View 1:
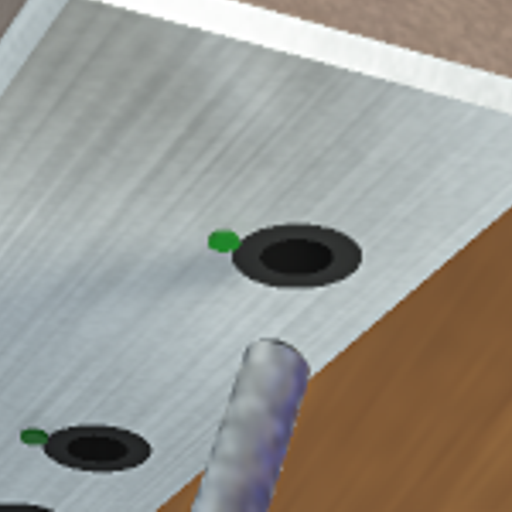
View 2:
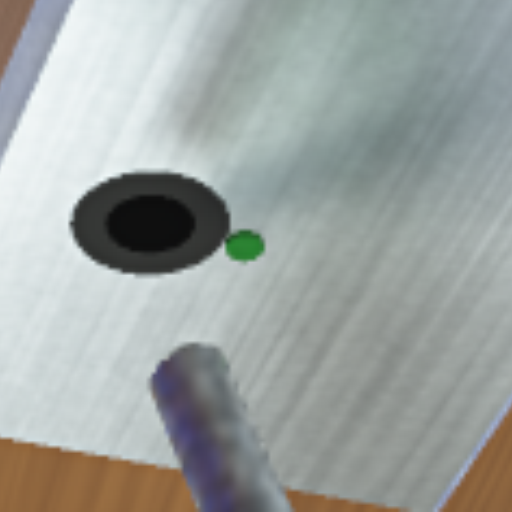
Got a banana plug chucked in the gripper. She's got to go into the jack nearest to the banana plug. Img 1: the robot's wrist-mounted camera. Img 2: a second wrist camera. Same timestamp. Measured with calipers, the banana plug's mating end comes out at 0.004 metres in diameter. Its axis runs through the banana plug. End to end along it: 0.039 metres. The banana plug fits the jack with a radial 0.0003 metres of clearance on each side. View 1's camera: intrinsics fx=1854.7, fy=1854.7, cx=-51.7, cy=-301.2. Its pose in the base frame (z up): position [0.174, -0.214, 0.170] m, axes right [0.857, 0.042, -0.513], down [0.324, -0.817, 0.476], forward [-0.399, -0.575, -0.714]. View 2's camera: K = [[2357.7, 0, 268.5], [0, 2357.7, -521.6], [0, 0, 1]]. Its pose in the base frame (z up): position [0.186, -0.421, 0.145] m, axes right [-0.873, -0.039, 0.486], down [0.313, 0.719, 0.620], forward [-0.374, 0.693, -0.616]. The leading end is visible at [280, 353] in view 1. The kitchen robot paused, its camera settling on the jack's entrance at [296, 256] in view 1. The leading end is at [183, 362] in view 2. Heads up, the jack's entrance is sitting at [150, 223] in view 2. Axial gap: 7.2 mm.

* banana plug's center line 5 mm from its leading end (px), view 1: [256, 427]
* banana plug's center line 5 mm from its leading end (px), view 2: [219, 449]
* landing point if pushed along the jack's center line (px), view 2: [182, 240]
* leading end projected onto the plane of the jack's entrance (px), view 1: [274, 244]
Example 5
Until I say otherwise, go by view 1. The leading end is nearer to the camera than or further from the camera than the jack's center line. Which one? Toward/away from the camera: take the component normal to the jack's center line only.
nearer
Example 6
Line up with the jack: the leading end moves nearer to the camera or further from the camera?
further
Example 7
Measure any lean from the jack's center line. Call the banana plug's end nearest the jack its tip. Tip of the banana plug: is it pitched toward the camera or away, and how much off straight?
Away, 5°
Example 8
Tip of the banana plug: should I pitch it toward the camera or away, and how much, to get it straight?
Toward, 5°
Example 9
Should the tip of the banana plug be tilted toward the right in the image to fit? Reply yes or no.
no
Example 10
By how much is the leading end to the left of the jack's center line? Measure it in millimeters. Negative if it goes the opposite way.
1.4
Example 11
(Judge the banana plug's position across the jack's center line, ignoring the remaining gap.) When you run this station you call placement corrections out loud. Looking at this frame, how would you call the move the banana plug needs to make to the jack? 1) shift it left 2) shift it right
2
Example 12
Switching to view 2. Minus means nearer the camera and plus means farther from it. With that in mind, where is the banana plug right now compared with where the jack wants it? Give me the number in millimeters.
+1.4 mm
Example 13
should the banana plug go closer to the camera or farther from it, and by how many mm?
closer to the camera, 1.4 mm
